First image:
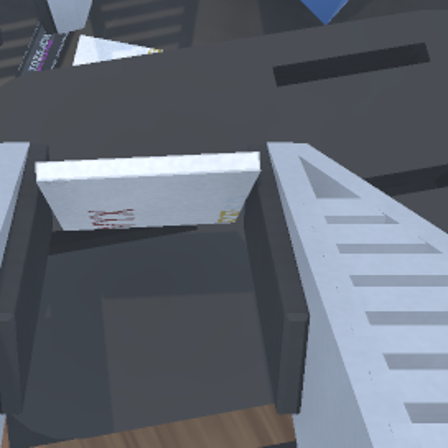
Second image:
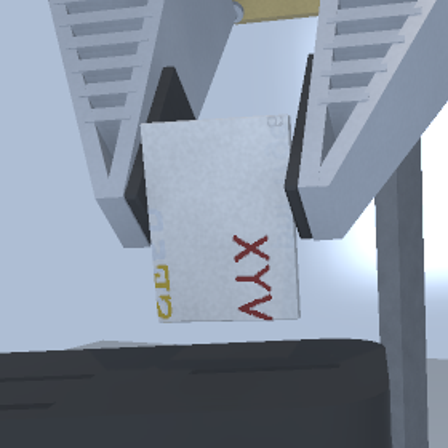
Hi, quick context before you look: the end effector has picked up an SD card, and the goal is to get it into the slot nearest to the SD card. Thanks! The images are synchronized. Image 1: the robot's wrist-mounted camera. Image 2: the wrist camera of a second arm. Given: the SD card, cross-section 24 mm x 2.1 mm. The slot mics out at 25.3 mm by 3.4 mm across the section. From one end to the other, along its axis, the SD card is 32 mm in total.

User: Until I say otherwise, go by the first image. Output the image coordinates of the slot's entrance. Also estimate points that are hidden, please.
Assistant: (112, 232)

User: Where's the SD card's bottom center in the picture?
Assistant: (148, 219)

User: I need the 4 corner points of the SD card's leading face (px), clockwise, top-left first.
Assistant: (63, 216), (233, 208), (234, 222), (64, 231)

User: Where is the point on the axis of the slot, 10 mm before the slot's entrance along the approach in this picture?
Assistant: (110, 221)

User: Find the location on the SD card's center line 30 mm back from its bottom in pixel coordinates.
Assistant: (148, 170)

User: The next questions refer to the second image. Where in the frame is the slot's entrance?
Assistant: (264, 369)

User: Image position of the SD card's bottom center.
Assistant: (229, 320)

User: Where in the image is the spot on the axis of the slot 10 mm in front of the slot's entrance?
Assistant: (260, 310)

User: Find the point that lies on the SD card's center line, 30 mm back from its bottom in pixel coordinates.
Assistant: (215, 132)

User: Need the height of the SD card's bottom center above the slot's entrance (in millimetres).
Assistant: 8 mm

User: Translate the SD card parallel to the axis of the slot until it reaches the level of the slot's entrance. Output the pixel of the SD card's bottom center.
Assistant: (232, 369)

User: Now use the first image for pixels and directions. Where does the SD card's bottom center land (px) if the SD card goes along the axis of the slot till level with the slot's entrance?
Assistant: (148, 229)

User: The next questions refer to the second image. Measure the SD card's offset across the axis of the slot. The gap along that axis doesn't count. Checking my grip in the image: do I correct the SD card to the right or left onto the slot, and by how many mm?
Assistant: Right, 5 mm

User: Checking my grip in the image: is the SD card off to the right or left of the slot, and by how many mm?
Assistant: Left, 5 mm

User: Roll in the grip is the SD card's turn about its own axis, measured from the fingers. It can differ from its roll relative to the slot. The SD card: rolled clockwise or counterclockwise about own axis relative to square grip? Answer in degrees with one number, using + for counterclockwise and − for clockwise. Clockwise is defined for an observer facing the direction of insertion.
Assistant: 3

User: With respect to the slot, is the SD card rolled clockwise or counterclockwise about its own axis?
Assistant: Clockwise

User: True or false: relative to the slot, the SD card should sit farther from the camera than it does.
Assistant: False

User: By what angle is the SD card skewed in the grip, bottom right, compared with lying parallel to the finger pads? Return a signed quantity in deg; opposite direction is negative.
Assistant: 0

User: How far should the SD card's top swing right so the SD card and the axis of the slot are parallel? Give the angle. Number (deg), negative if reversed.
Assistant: 0
